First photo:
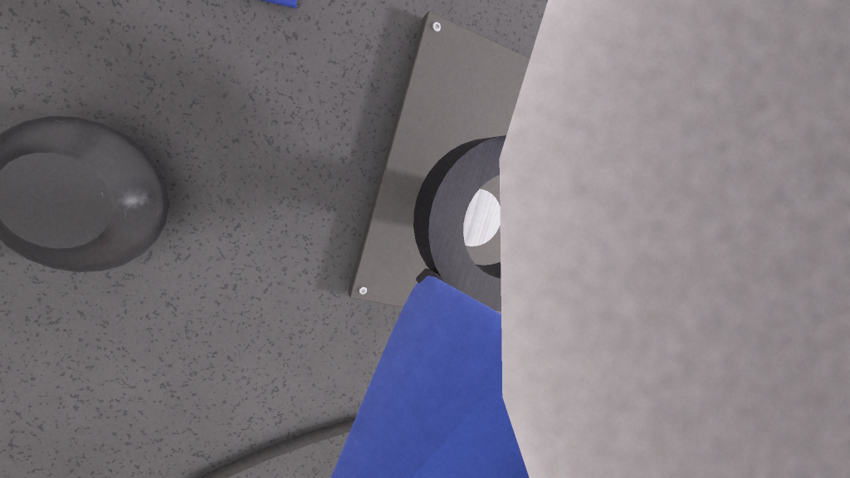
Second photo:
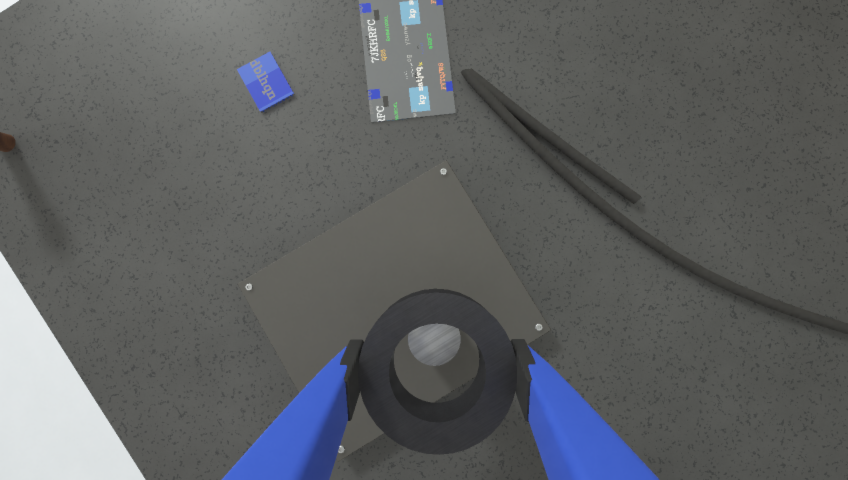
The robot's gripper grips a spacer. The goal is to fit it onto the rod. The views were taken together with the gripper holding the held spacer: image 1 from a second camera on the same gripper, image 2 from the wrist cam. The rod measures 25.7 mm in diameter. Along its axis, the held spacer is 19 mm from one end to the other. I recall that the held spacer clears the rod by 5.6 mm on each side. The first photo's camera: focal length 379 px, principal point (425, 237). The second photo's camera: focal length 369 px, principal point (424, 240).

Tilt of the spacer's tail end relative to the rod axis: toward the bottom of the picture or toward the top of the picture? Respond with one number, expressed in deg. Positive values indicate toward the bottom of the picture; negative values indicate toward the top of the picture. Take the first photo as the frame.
-1
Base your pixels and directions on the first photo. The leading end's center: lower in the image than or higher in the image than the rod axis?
Higher
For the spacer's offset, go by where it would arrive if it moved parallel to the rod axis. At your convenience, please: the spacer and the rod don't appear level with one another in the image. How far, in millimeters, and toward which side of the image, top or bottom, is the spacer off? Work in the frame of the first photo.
Toward the top, 1.7 mm
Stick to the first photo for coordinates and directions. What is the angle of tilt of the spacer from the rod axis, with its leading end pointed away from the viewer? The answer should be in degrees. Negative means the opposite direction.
0
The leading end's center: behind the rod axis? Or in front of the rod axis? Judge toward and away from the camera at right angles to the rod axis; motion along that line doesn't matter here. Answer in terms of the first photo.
In front
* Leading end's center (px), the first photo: (489, 218)
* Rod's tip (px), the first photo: (475, 217)
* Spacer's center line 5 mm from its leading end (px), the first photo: (494, 220)
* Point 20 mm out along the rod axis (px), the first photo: (495, 226)
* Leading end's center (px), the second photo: (436, 359)
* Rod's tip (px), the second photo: (434, 338)
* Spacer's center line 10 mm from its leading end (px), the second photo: (436, 365)
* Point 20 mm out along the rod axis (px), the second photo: (435, 348)
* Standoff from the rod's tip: 20.5 mm
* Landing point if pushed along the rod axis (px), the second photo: (435, 348)
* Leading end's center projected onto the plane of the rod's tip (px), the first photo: (468, 211)
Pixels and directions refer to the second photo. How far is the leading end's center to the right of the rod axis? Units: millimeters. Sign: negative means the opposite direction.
0.4
